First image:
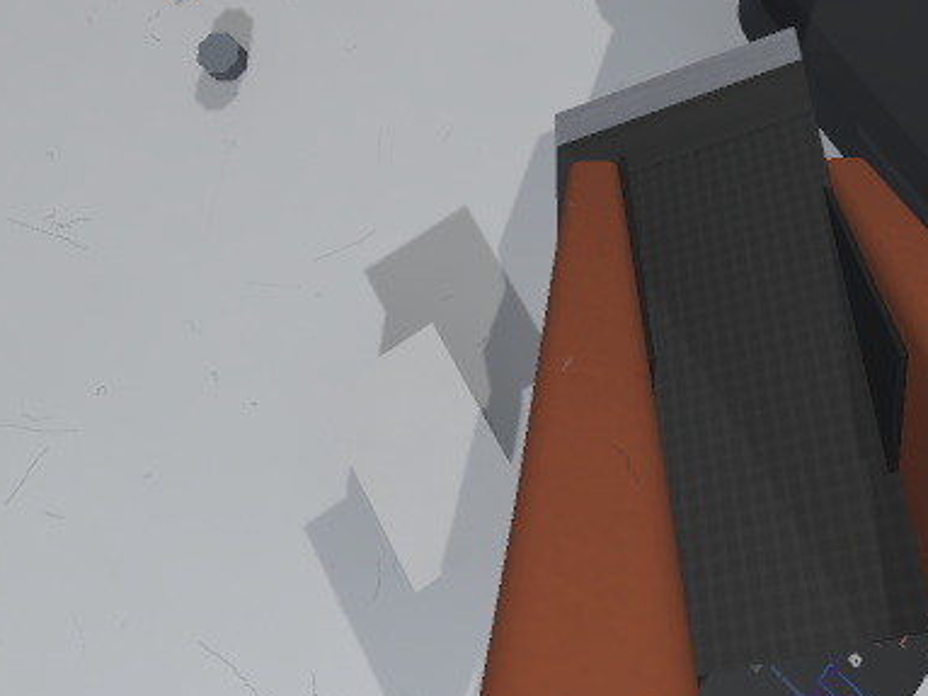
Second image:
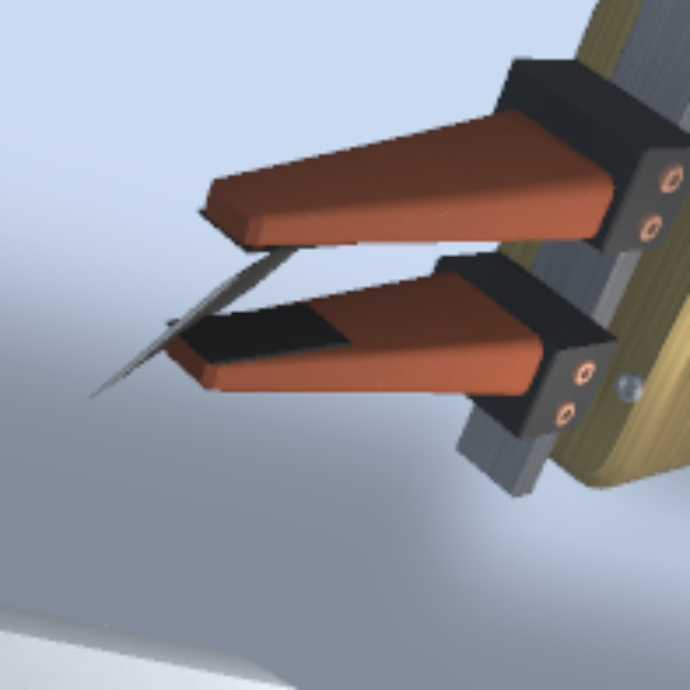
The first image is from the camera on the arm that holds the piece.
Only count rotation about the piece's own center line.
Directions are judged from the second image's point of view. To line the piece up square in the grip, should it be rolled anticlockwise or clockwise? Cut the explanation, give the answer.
Anticlockwise

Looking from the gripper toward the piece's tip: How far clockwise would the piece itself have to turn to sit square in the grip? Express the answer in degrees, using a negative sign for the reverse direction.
29

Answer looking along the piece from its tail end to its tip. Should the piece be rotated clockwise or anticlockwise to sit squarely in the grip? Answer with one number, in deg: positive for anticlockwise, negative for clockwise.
-29

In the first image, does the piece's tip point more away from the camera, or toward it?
Away

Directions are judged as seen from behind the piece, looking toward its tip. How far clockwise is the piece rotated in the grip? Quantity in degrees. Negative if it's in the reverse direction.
-29
